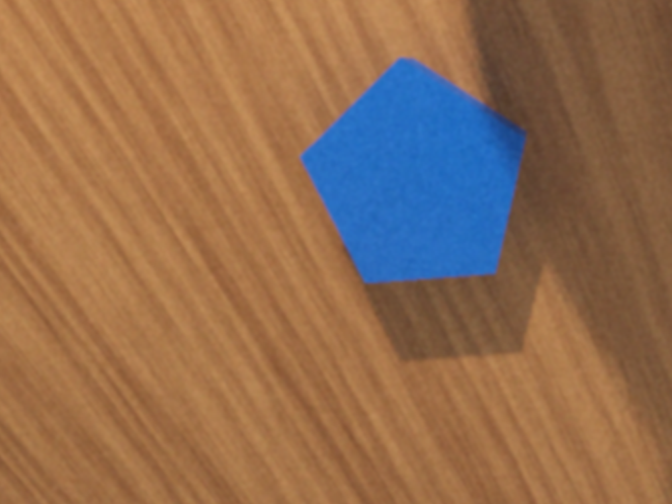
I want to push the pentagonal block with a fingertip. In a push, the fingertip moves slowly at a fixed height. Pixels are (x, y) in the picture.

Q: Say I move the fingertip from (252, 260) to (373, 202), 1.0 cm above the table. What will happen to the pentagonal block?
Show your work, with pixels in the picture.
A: In the picture, it goes mostly right.
The center of mass is at (423, 179).
The push's line passes through the center of mass.
Pushing right, through the center of mass, slides it with almost no turn.
Answer: It slides along with almost no turn.
